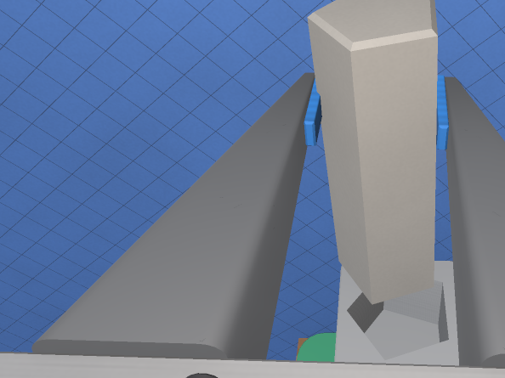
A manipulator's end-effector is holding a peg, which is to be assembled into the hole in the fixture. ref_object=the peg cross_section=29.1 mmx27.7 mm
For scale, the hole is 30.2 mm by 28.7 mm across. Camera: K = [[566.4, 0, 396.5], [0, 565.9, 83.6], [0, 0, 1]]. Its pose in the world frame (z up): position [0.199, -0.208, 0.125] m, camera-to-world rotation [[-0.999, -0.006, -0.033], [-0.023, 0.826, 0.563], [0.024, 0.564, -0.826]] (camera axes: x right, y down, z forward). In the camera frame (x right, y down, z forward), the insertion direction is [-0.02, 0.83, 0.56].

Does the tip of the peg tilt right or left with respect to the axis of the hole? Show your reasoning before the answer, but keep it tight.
Tip at [390, 263]
50 mm back along its center line: [384, 131]
If it were straight, that would be at [394, 132]
The difference has a component of 10.2 px left
At about 4.06 px/mm, that's 10.2 / 4.06 = 2.5 mm
Its rear end leans asin(2.5 / 50) = 3° that way, so its tip points right
=> right
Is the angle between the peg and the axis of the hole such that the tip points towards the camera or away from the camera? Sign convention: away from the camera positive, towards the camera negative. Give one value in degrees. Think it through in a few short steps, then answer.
If it were straight, the peg would be seen about 38° from end-on
It's seen about 38° from end-on
Its rear end leans 38 - 38 = 0°
=> 0
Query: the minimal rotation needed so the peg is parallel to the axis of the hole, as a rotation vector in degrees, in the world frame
[0, 0, -3]
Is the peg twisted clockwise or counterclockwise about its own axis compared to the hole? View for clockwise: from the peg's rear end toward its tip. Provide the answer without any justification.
clockwise
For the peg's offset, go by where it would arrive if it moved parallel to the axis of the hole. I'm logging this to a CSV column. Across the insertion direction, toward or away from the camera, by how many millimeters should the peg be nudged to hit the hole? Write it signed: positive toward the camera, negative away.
9.7
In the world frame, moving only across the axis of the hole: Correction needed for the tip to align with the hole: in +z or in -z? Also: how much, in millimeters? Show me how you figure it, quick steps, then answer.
Move right ≈ 3.6 mm, along [-1.00, 0.00, 0.05]
Move away from the camera ≈ -9.7 mm, along [-0.05, 0.00, -1.00]
z: 3.6 × 0.05 + -9.7 × -1.0 = 9.9 mm
=> 9.9 mm +z
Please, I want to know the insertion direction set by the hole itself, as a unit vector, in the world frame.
[0.00, 1.00, 0.00]
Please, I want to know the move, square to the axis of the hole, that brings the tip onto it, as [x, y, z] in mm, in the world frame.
[-3.1, 0.0, 9.9]
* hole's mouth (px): [401, 309]
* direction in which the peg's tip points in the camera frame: [0.03, 0.83, 0.56]
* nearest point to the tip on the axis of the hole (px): [402, 292]
